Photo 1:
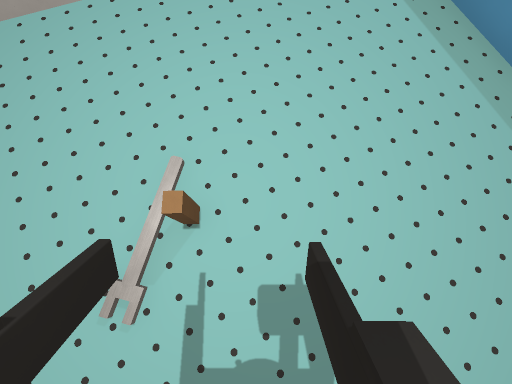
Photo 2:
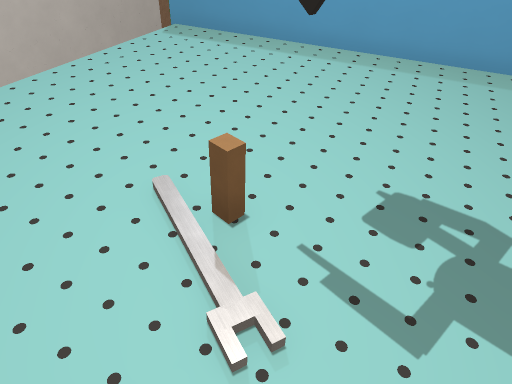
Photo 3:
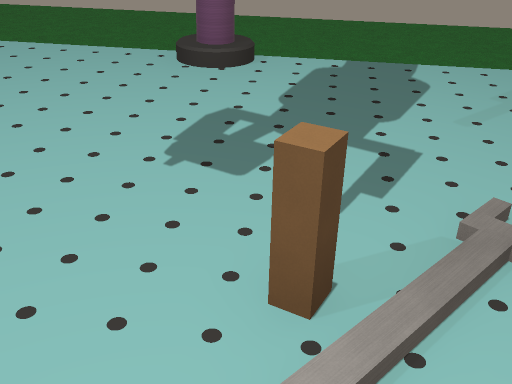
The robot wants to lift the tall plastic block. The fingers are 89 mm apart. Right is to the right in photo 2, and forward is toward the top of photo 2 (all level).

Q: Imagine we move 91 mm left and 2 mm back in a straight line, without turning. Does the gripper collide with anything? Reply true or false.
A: false
